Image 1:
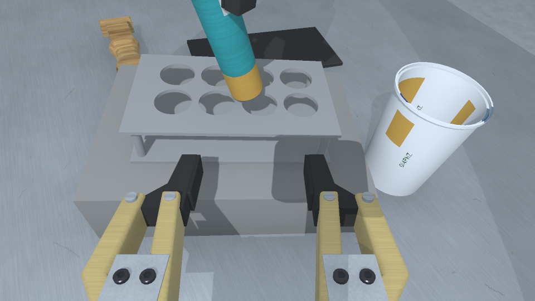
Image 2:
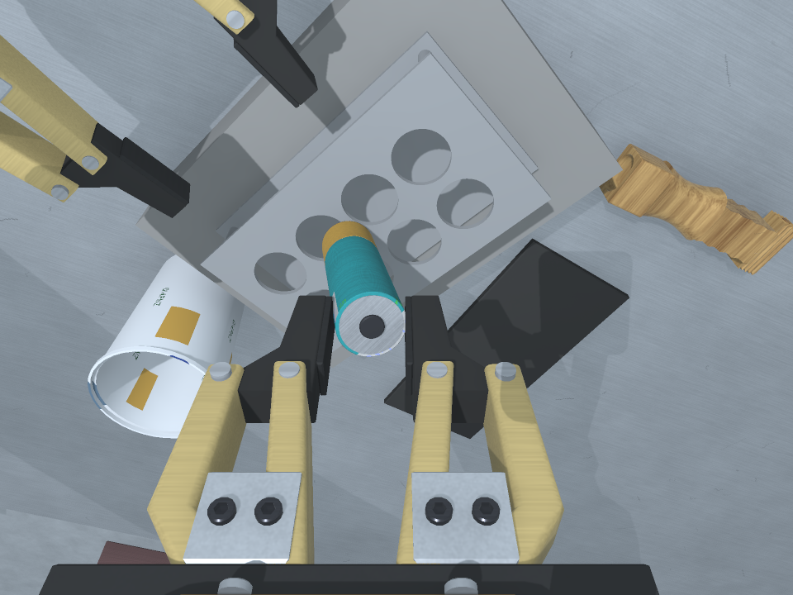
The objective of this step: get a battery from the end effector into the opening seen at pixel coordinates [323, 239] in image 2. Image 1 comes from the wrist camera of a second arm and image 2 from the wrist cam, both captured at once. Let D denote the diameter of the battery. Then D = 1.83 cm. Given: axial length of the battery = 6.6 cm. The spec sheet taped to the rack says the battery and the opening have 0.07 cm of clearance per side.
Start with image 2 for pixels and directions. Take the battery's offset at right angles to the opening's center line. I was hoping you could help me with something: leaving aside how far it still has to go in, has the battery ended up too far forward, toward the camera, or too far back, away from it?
forward
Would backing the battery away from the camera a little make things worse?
No
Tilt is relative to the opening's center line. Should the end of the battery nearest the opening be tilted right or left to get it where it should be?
right
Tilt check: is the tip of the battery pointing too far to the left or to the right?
left
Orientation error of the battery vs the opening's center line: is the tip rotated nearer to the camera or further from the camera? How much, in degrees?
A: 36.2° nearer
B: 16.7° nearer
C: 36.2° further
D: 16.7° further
D
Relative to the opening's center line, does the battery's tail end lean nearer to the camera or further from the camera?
nearer
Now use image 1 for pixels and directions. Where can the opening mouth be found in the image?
[259, 103]
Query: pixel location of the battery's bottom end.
[246, 89]
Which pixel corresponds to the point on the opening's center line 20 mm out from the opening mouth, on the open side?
[262, 74]
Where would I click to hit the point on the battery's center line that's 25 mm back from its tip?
[234, 53]
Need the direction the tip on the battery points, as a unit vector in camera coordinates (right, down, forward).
[0.20, 0.53, 0.82]
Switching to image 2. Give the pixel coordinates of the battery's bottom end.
[347, 245]
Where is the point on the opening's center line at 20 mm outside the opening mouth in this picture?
[317, 271]
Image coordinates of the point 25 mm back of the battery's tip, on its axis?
[355, 270]
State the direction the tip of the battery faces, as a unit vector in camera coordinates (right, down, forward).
[-0.17, -0.39, 0.90]
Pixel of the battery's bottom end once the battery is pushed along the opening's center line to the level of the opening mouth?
[348, 238]
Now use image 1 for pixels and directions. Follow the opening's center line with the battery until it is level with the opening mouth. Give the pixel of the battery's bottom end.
[246, 95]
